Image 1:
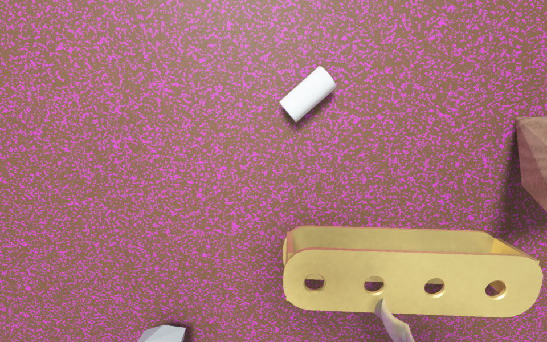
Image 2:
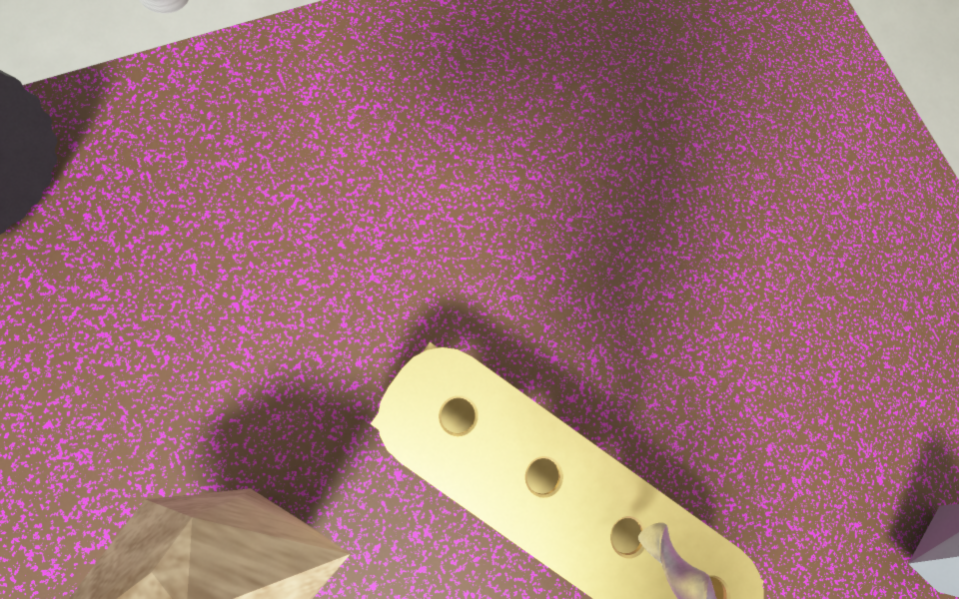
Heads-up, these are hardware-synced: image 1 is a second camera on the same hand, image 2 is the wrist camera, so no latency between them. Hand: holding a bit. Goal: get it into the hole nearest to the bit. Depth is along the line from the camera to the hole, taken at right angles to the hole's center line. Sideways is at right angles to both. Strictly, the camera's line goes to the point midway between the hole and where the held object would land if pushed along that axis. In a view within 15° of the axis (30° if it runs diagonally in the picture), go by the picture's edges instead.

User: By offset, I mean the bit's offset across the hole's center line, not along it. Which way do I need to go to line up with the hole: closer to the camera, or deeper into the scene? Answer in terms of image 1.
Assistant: Closer to the camera.

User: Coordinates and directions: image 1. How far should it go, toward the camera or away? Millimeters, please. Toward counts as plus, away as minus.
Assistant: +4.2 mm

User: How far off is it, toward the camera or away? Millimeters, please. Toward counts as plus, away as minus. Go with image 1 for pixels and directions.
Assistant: -4.2 mm

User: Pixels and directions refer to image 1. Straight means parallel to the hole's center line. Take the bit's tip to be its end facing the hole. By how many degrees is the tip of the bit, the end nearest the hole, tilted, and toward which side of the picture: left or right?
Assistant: 7.6° to the left

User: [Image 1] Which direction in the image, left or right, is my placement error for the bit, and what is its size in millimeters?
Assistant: Left, 2.4 mm

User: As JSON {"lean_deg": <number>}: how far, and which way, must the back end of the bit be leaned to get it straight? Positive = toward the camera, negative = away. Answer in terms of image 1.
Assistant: {"lean_deg": -10.7}

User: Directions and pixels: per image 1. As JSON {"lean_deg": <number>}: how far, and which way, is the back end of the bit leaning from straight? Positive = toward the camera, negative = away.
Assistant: {"lean_deg": 10.7}

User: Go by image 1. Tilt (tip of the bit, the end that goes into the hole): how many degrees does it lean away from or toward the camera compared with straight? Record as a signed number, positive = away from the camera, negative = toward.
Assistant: 10.7°
